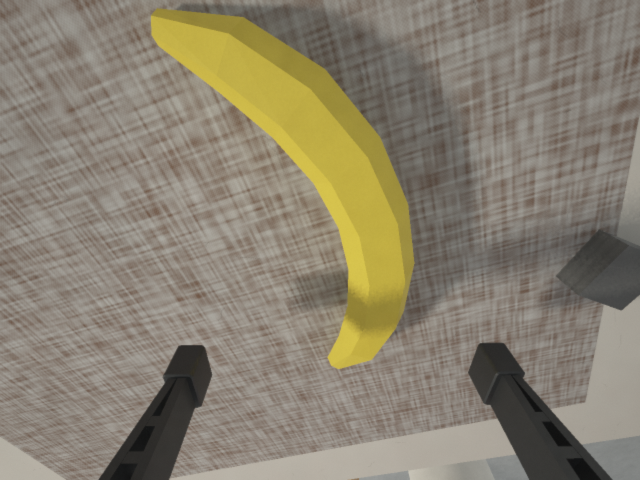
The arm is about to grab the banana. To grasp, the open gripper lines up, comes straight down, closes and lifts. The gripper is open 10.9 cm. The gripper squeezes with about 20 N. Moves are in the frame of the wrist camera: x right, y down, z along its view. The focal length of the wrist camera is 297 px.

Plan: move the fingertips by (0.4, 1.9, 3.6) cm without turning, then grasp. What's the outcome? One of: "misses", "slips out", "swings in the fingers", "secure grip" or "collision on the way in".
slips out

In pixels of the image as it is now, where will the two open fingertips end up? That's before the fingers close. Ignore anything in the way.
(242, 369) and (445, 367)

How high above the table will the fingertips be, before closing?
0.7 cm

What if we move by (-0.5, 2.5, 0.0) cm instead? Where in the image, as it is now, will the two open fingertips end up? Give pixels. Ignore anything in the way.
(197, 422) and (460, 419)

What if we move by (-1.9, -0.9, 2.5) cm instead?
(190, 322) and (408, 320)

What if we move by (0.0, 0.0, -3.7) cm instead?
(162, 412) and (536, 408)

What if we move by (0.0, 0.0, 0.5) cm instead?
(213, 355) and (466, 353)
